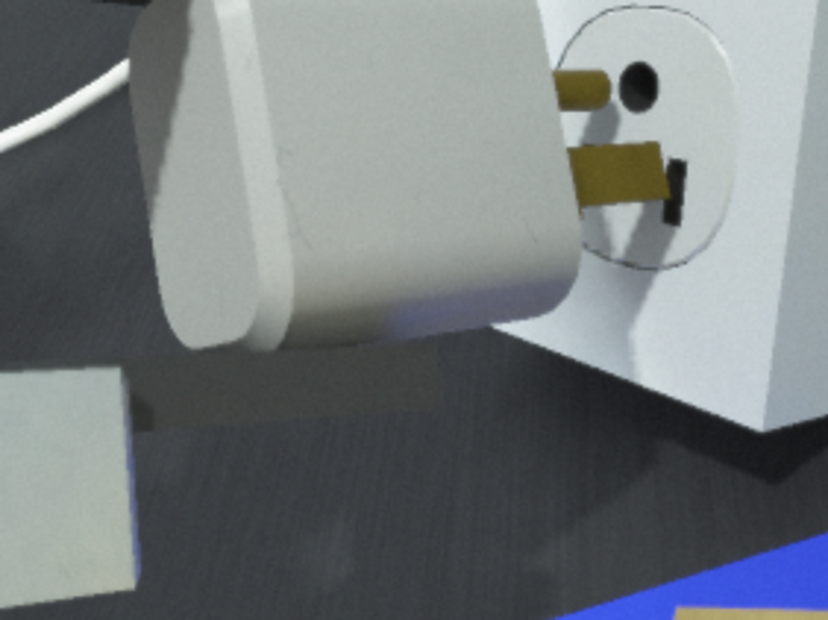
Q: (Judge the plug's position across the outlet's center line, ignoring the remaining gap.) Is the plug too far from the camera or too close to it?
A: Too far from the camera, by 1 mm.
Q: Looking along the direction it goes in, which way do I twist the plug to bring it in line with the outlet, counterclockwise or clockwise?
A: Twist it 22° clockwise.
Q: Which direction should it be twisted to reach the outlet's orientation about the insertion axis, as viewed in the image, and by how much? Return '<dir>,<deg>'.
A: clockwise,22
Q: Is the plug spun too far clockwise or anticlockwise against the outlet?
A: anticlockwise
